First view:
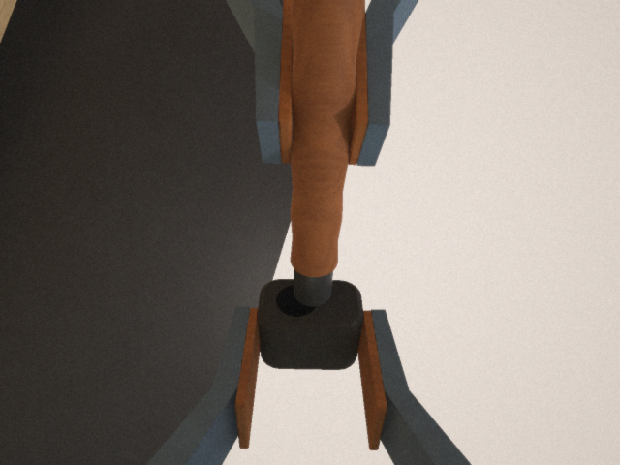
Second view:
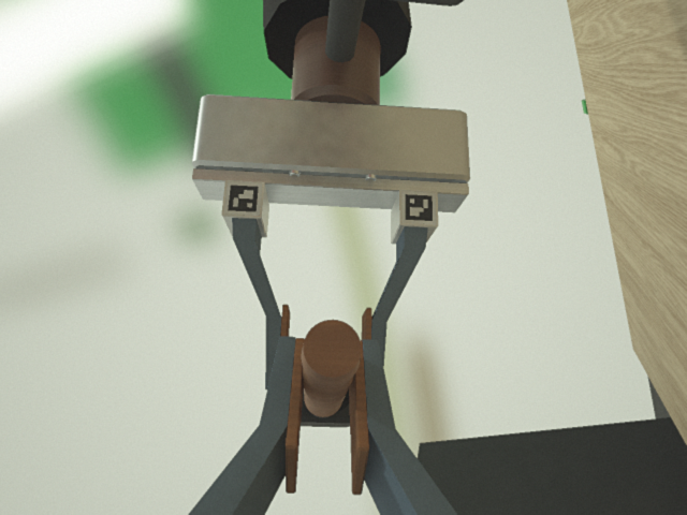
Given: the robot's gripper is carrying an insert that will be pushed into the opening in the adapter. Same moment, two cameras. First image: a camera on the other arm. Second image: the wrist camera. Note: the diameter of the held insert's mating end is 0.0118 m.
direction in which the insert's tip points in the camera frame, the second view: [-0.06, 0.40, 0.91]
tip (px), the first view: (312, 292)
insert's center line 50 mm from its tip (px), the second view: (326, 379)
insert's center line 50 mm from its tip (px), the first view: (319, 151)
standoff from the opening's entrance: 0.2 mm
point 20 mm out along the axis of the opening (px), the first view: (297, 252)
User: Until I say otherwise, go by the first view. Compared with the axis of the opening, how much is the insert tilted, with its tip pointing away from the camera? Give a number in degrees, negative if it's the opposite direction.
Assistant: 0
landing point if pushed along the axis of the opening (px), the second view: (322, 402)
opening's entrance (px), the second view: (335, 394)
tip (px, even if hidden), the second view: (322, 402)
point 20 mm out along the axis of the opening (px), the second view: (337, 386)
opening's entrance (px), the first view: (296, 300)
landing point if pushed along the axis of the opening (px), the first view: (312, 292)
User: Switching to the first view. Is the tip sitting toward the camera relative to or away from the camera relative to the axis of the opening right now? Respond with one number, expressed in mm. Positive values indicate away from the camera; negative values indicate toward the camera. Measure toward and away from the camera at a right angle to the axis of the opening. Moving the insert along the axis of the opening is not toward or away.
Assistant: 3.1
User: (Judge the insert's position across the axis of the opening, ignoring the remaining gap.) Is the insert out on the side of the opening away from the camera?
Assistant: Yes
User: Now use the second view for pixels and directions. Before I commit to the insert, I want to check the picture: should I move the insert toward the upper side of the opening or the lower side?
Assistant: Move it toward the upper side in the picture.
